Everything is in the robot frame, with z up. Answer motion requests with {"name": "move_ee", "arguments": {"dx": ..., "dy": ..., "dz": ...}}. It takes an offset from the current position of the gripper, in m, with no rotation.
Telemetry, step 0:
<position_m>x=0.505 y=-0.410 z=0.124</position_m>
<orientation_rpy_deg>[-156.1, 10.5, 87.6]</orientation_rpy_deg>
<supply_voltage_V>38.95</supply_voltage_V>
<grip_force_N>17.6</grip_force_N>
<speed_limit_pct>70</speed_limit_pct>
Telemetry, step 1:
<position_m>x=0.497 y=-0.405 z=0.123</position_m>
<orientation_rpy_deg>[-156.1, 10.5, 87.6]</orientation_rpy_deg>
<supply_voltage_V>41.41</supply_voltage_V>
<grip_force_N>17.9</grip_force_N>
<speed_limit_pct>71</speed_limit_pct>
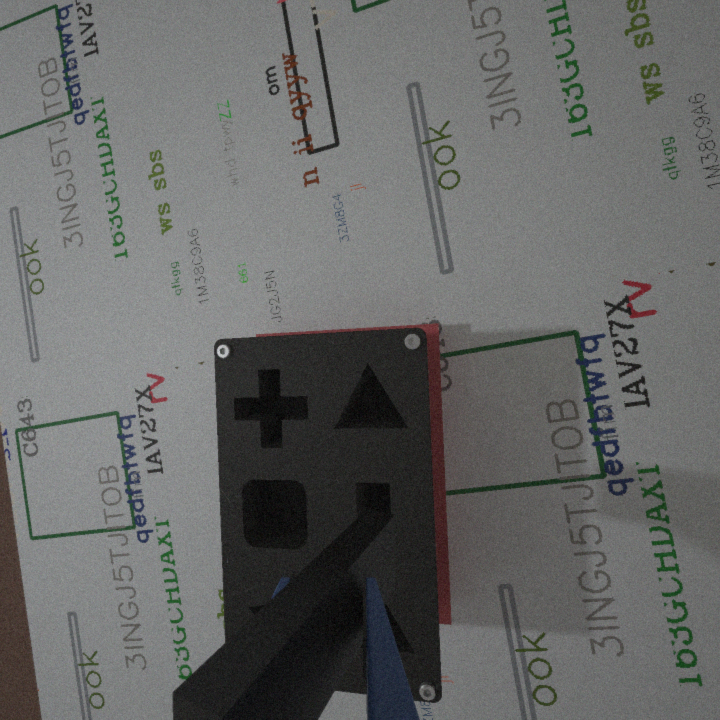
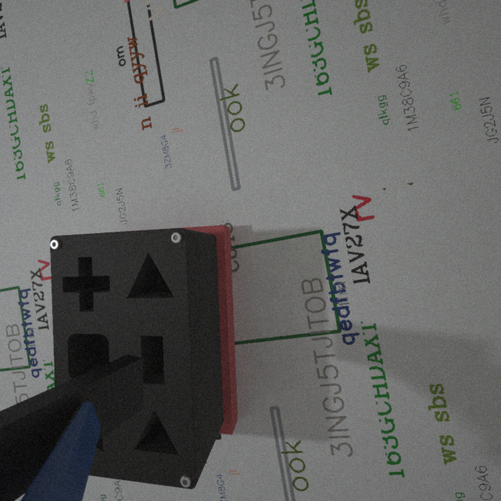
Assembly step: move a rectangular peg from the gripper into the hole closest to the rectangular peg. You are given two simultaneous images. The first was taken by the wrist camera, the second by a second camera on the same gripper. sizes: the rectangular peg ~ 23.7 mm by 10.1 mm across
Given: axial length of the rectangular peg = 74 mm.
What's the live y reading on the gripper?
-0.405 m
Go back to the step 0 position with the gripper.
{"name": "move_ee", "arguments": {"dx": 0.008, "dy": -0.005, "dz": 0.001}}
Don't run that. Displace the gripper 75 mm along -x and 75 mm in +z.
{"name": "move_ee", "arguments": {"dx": -0.075, "dy": 0.000, "dz": 0.075}}
